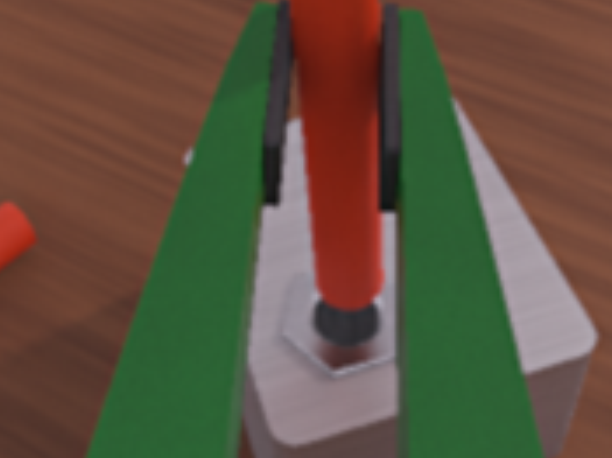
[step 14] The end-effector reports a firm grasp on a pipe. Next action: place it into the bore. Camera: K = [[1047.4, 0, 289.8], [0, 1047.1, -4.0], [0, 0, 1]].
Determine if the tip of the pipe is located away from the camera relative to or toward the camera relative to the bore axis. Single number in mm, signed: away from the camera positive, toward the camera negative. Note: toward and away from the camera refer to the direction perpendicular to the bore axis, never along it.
-1
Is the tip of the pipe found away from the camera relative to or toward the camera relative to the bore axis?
Toward
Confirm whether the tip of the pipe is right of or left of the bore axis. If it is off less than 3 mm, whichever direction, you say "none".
none
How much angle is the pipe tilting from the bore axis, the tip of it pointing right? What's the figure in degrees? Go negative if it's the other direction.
3
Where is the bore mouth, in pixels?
(346, 312)
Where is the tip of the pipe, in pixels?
(349, 279)
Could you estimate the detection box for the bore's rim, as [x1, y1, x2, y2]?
[312, 284, 380, 342]
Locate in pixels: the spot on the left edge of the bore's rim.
(312, 311)
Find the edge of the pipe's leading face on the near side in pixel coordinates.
(348, 309)
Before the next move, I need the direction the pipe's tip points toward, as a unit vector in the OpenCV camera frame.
[0.07, 0.77, 0.64]
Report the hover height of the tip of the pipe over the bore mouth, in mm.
13
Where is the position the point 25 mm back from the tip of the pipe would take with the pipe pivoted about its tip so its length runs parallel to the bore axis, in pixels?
(351, 193)
